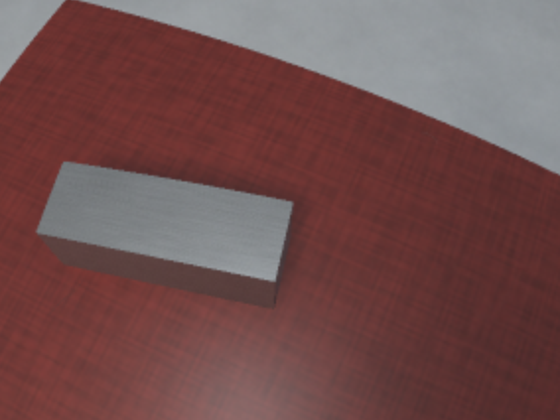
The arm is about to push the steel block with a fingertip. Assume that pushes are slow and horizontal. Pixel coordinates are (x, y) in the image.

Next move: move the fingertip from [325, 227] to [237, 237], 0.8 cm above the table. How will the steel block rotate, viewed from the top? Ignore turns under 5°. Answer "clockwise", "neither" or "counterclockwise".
neither
